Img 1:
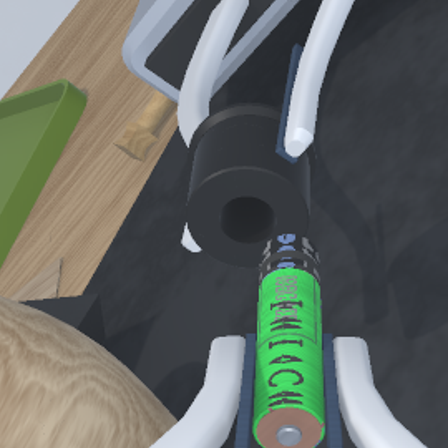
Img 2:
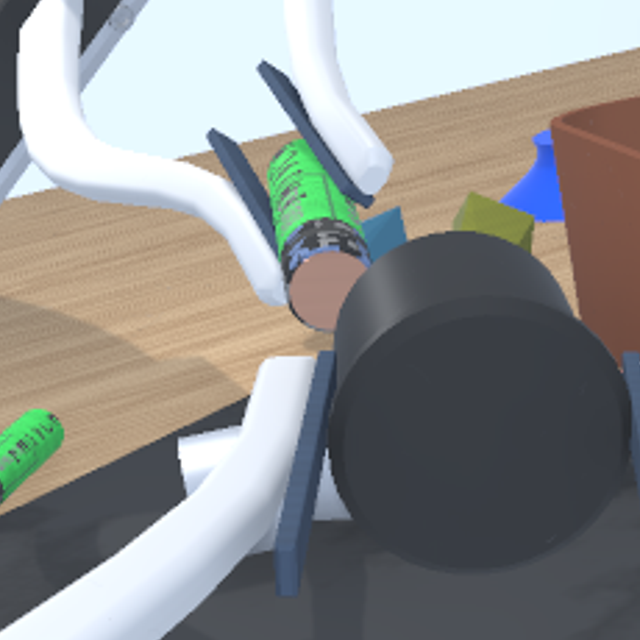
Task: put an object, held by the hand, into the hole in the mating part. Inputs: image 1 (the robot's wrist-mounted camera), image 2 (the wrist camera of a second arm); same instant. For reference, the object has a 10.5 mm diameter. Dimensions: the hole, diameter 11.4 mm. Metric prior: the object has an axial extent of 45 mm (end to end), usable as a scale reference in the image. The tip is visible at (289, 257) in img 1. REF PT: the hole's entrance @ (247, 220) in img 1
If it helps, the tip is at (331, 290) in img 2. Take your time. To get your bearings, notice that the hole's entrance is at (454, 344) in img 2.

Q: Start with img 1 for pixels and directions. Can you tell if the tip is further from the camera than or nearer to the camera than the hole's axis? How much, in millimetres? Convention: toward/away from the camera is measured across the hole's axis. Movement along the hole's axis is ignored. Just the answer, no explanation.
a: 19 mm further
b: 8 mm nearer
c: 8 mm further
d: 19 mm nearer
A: b

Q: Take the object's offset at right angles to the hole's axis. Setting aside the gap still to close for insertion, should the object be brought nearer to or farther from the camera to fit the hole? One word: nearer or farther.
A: farther

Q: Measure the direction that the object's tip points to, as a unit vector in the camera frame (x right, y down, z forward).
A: [-0.02, -0.63, 0.78]

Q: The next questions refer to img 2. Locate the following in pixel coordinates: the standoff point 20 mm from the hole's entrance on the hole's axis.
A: (434, 277)

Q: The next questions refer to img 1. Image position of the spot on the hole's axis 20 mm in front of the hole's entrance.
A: (243, 282)

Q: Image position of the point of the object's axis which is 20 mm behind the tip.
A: (289, 328)

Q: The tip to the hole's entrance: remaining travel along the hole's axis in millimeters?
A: 22 mm

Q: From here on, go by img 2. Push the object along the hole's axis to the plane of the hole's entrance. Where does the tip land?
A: (342, 367)

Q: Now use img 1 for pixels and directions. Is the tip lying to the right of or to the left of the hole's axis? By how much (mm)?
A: 8 mm right

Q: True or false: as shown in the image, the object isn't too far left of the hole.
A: True

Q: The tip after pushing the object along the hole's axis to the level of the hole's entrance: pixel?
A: (291, 188)

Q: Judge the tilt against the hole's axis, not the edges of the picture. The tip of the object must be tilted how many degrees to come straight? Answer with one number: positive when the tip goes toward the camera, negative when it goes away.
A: +1.9°

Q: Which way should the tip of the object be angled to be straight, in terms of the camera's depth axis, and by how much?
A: Toward the camera, 1.9°

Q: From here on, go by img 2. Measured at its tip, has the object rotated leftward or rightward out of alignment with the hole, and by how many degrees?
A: Rightward, 1.6°

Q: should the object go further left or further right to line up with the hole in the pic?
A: further right

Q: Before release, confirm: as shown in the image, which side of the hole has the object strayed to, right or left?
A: Left
